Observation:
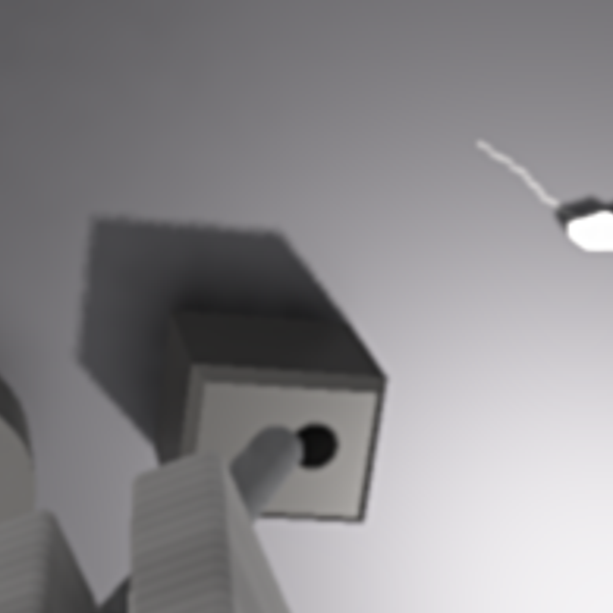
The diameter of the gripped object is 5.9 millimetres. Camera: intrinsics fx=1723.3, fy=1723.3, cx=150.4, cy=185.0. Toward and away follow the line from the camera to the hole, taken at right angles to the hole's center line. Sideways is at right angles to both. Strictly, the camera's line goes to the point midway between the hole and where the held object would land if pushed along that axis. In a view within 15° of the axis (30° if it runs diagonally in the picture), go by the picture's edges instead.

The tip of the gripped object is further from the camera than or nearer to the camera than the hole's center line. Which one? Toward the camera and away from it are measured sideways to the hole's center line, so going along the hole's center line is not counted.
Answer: Nearer
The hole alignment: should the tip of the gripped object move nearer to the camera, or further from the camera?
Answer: Further
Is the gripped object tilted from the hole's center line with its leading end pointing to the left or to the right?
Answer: Right
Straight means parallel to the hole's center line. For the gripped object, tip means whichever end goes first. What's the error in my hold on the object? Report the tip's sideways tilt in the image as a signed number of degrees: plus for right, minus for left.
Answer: 14°
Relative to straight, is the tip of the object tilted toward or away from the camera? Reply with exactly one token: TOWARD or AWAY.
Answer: AWAY
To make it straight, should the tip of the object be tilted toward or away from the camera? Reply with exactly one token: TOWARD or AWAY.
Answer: TOWARD
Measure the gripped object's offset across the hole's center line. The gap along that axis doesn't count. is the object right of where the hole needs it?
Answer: no
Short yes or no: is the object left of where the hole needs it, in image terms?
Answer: Yes
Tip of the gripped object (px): (276, 450)
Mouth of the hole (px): (313, 446)
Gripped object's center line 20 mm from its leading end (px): (242, 492)
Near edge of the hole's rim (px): (303, 425)
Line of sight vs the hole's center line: 27°
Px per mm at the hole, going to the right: 6.9
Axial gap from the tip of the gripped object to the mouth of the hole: 44 mm
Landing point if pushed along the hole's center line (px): (216, 321)
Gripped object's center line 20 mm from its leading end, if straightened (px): (312, 528)
